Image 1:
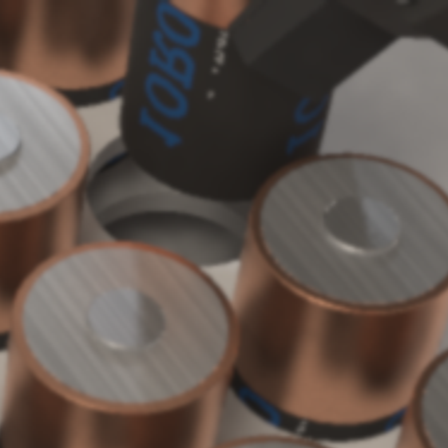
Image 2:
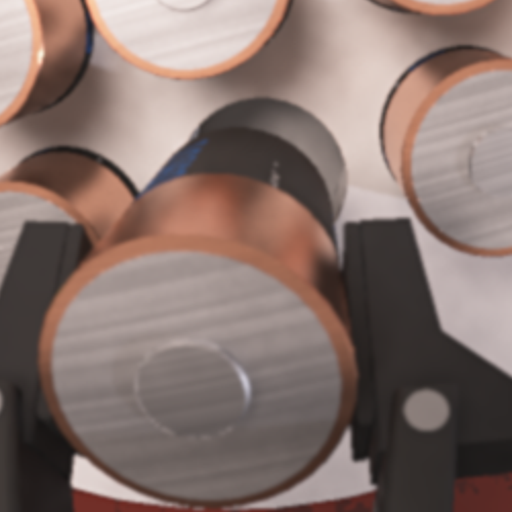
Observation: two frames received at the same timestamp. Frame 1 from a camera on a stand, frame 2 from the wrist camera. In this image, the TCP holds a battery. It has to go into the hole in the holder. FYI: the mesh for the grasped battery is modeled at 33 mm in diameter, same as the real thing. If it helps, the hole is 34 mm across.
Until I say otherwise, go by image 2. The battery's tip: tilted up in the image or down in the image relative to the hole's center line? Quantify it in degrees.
0°
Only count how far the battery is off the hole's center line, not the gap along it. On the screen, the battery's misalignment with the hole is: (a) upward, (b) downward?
(b) downward
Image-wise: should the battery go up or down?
Up
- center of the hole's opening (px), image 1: (186, 192)
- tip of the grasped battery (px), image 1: (219, 130)
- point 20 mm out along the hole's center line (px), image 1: (202, 104)
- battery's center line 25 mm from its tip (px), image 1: (242, 11)
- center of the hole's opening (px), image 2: (262, 181)
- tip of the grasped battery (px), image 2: (240, 217)
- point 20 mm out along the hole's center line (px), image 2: (256, 209)
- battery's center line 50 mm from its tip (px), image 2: (205, 340)
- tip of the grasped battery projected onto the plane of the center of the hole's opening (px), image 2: (247, 193)
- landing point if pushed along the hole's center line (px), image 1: (205, 203)
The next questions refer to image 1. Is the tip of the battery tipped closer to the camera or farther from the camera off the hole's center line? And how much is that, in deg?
0°
